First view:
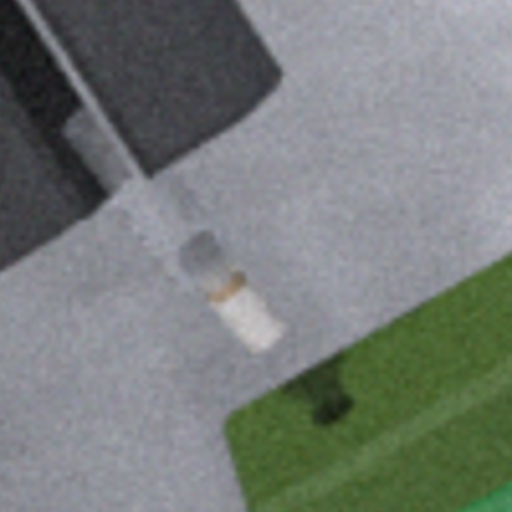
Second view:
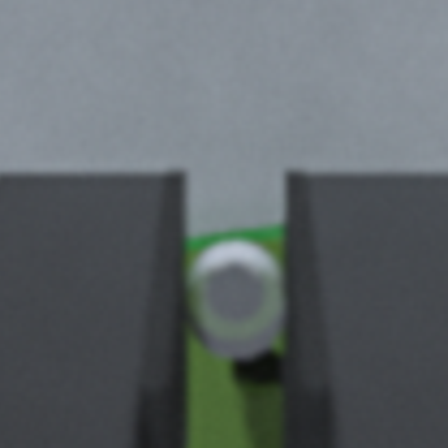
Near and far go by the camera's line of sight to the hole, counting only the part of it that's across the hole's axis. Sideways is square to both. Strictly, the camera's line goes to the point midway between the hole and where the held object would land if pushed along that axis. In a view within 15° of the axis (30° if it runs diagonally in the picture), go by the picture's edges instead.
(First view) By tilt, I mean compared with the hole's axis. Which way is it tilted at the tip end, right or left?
right
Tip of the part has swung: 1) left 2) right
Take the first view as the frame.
2
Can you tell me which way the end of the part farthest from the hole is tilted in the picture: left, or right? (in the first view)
Left
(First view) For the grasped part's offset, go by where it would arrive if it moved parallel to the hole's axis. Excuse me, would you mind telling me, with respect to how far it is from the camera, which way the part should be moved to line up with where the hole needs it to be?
Farther from the camera
